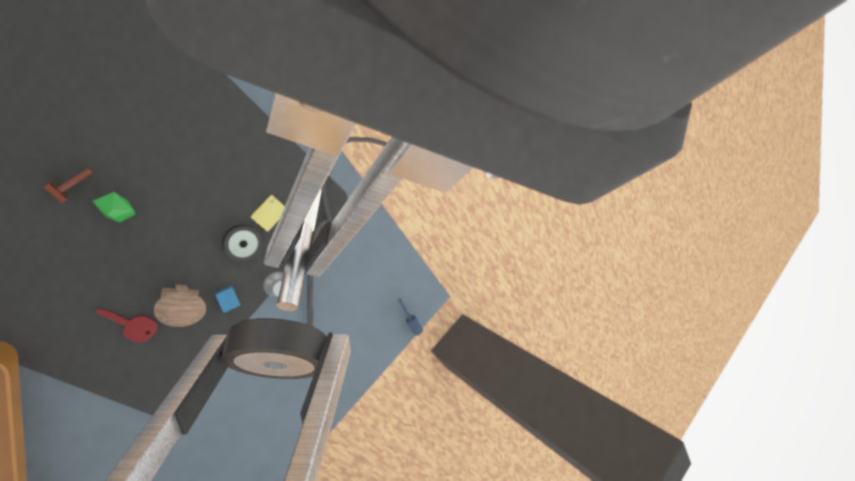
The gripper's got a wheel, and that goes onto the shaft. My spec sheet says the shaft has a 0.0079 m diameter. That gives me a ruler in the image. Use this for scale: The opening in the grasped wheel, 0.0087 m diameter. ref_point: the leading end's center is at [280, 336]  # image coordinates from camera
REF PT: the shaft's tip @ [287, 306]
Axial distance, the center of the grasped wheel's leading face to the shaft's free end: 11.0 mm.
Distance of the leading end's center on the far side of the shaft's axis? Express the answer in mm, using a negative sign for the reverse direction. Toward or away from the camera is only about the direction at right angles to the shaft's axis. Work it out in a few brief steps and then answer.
Leading end at [280, 336], shaft at [287, 306]
Gap along the axis ≈ 11.0 mm
Pushed straight on, it lands at [286, 309]
Its miss has a component of 3.2 px further from the camera
Scale that way ≈ 1.03 px/mm
Offset = 3.2 / 1.03 = 3.1 mm
Answer: 3.1

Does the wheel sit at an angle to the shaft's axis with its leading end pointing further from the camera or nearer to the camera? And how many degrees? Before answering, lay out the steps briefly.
Leading end at [280, 336]
10 mm back along its center line: [275, 362]
If it were straight, that would be at [275, 362]
The difference has a component of 0.1 px further from the camera
At about 0.82 px/mm, that's 0.1 / 0.82 = 0.1 mm
Its rear end leans asin(0.1 / 10) = 1° that way, so its leading end points nearer to the camera
Answer: 1 degree nearer

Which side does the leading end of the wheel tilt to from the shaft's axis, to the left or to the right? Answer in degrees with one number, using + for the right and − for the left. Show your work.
Leading end at [280, 336]
10 mm back along its center line: [275, 362]
If it were straight, that would be at [275, 362]
The difference has a component of 0.1 px to the right
At about 2.84 px/mm, that's 0.1 / 2.84 = 0.0 mm
Its rear end leans asin(0.0 / 10) = 0° that way
Answer: 0

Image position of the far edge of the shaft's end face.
[286, 310]

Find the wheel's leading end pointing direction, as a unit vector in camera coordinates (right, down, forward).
[0.00, -0.84, 0.55]

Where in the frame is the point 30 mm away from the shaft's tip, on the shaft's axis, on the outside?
[271, 384]

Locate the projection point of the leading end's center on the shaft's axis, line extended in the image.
[281, 333]
